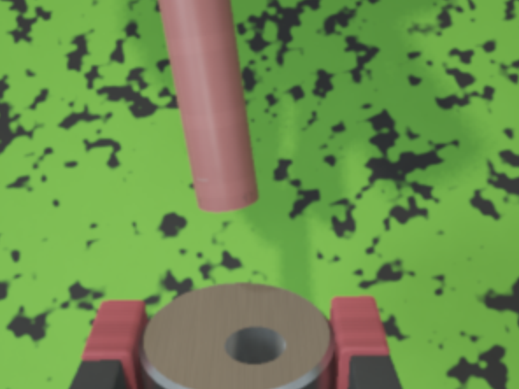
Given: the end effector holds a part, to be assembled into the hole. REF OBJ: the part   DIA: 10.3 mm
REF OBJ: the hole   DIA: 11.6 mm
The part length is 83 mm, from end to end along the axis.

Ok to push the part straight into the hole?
No. Tilt the part's back end 6° to the right and 6° nearer to the camera, pivoting on its tip. Shift the part 3.8 mm to the right and 0.7 mm nearer to the camera. Then guide it straight in.
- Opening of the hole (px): (255, 344)
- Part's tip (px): (228, 200)
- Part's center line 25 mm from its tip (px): (201, 42)
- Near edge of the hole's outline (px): (256, 364)
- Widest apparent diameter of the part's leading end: 62 px
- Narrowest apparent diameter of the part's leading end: 21 px
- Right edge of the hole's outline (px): (285, 343)
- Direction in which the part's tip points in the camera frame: [0.13, 0.88, 0.46]
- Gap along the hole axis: 29.9 mm
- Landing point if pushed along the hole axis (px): (235, 343)
